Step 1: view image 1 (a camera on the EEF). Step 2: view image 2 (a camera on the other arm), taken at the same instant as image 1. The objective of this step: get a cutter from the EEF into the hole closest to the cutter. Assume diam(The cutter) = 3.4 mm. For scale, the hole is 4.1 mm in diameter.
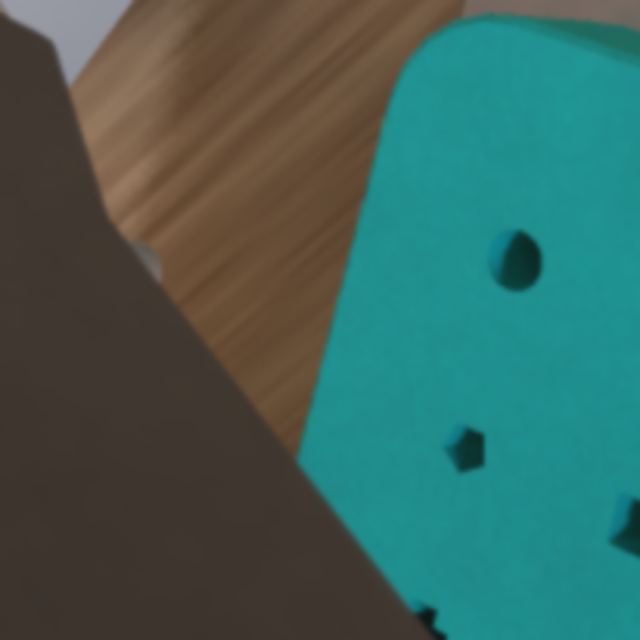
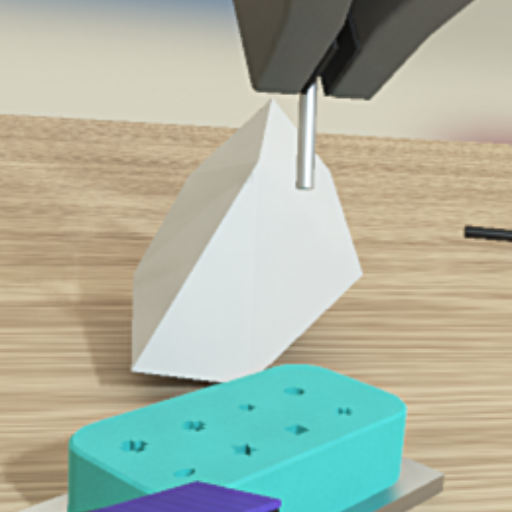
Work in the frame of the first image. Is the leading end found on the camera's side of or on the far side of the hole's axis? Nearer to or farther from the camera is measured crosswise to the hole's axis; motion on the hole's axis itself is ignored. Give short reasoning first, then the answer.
The first image: leading end at [143, 276], hole at [514, 260]
The second image: leading end at [304, 189], hole at [294, 391]
Let g be the gap along the axis, d the offset away from the first image's camera, and s the offset downward in the first image
s ≈ -0.2 mm
In the first image it looks 20.5 mm out along the axis: 0.48 g + 0.88 d = 20.5
In the second image it looks 37.7 mm out along the axis: 0.93 g + 0.12 d - 0.35 s = 37.7
Solving: g = 40.3 mm, d = 1.3 mm
So: far side
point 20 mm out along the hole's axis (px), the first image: [353, 268]
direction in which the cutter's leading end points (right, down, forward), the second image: [-0.04, 1.00, 0.01]
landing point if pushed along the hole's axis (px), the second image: [289, 389]
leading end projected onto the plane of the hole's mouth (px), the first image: [500, 258]
